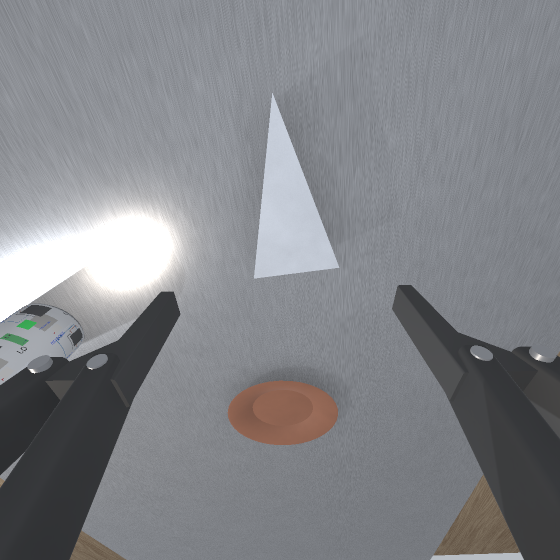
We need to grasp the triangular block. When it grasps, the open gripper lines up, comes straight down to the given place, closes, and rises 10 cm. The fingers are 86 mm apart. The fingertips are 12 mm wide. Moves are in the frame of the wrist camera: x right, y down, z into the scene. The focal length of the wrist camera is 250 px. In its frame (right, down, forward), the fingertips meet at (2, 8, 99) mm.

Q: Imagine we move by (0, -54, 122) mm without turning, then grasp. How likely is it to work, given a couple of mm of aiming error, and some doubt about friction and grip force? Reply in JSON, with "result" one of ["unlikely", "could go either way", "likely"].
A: {"result": "likely"}

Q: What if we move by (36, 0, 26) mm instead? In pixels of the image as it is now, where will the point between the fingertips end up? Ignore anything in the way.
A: (355, 296)

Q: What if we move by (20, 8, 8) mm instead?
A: (330, 318)

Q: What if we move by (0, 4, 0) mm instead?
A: (285, 310)

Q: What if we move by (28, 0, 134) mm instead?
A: (311, 288)
